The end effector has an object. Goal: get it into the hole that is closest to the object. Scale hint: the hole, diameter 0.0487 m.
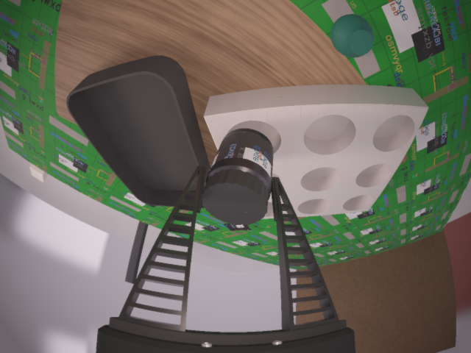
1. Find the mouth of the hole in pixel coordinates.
x=253, y=141

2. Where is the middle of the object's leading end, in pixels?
x=247, y=150

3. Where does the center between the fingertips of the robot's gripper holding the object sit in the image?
x=239, y=173

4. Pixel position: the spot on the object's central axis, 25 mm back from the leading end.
x=242, y=169

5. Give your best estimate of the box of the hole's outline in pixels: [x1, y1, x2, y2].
[226, 120, 281, 159]

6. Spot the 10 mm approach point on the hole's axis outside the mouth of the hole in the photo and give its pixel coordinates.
x=253, y=150

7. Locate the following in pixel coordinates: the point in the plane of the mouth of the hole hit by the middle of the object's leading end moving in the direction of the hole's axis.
x=247, y=144

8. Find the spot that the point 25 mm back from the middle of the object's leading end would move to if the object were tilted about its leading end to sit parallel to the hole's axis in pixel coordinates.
x=245, y=173

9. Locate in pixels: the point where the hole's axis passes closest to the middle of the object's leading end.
x=253, y=147

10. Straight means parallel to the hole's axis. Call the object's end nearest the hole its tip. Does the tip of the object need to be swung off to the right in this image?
No.

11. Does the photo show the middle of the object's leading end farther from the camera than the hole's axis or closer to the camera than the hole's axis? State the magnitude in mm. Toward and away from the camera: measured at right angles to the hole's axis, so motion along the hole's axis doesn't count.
3.6 mm farther

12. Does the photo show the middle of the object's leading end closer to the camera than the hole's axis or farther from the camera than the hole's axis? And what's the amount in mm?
3.6 mm farther

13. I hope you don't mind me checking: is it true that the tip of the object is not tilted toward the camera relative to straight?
Yes

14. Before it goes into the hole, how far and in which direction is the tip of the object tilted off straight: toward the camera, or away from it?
11° away from the camera
